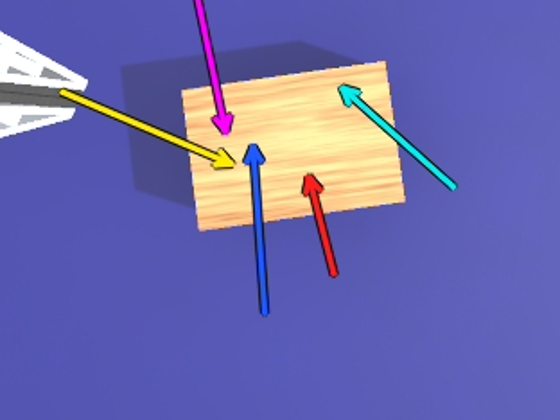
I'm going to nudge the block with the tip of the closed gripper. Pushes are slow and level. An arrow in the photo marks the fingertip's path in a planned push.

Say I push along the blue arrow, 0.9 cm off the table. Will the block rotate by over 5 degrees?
Yes.
